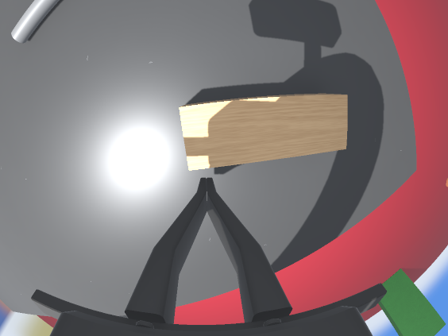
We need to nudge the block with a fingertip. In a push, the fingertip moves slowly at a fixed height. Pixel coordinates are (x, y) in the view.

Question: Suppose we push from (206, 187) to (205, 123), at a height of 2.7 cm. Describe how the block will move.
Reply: It slides, and turns clockwise by about 25° (seen from above).

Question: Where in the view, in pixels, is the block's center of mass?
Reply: (268, 125)

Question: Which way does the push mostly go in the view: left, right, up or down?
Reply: up
